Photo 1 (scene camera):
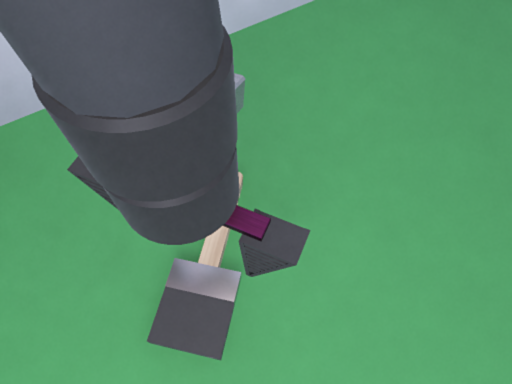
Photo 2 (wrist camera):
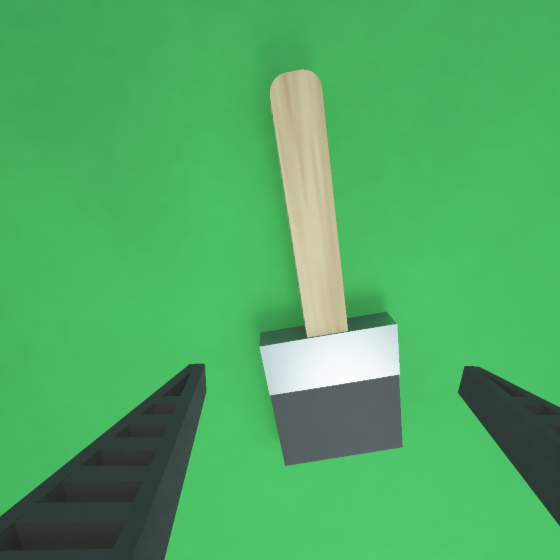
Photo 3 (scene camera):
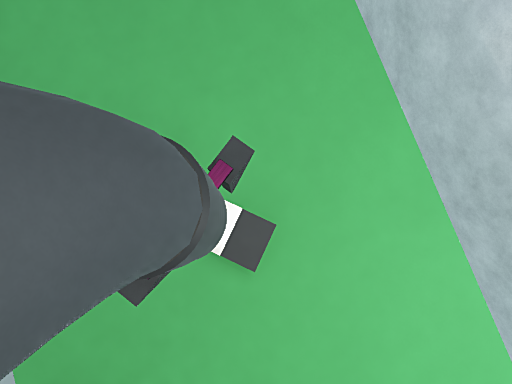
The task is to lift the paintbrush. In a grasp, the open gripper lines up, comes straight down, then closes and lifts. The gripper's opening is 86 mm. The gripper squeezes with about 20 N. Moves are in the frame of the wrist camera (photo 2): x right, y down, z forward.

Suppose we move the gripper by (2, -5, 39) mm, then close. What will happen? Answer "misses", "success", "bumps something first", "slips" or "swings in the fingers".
success

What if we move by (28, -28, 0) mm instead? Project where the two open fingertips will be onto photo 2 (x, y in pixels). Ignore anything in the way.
(291, 293) and (543, 298)

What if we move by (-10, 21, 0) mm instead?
(174, 443) and (430, 442)

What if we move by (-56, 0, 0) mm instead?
(34, 377) and (295, 379)

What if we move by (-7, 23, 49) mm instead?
(215, 394) and (391, 394)

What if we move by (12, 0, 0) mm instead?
(243, 377) and (496, 379)

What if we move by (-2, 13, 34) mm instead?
(218, 384) and (412, 385)
